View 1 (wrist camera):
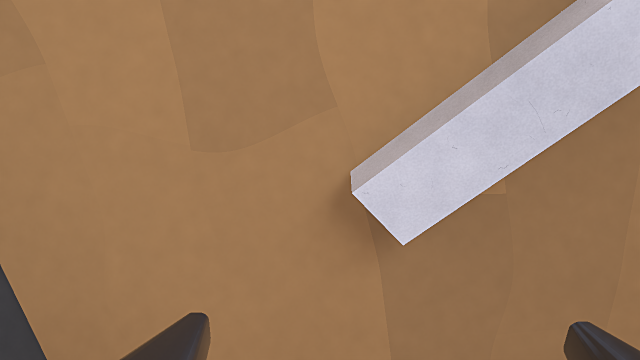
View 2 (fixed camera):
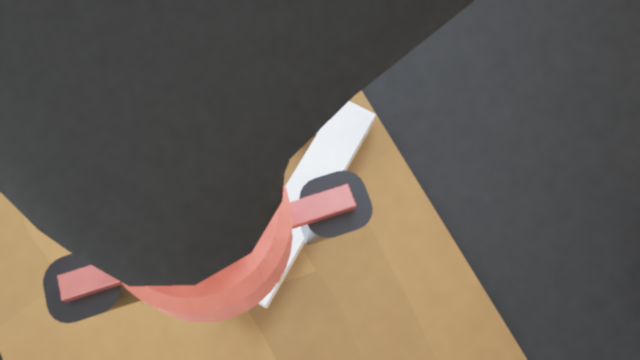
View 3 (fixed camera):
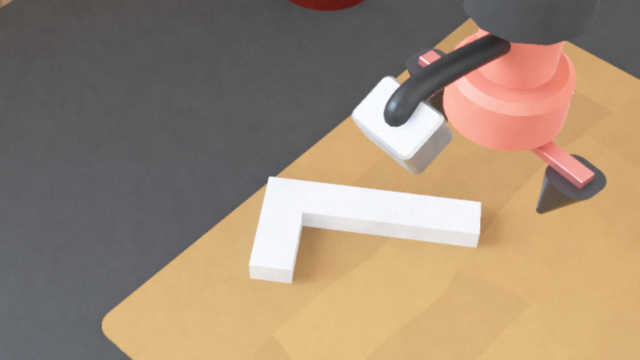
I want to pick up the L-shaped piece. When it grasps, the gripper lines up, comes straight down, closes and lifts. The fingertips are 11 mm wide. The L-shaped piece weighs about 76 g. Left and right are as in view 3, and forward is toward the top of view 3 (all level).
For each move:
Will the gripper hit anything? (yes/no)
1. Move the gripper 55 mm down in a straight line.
no
